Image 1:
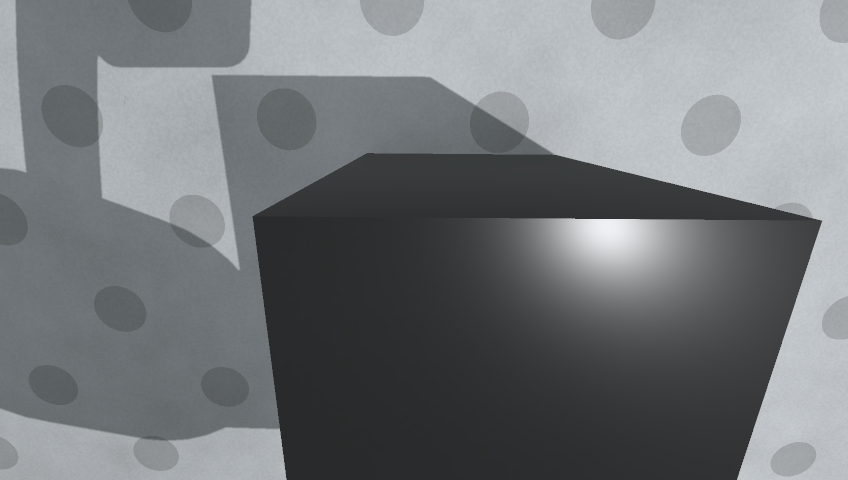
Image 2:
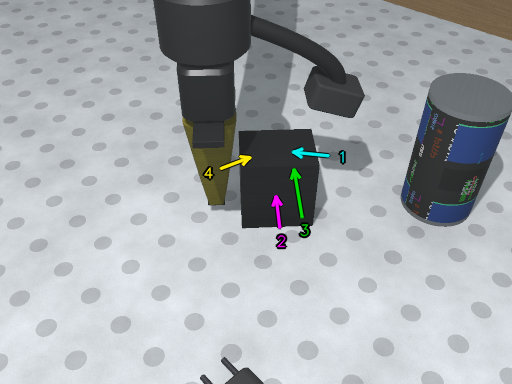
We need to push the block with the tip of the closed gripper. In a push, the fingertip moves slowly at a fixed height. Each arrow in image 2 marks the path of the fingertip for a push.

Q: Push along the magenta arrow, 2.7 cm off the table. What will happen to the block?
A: It slides along with almost no turn.
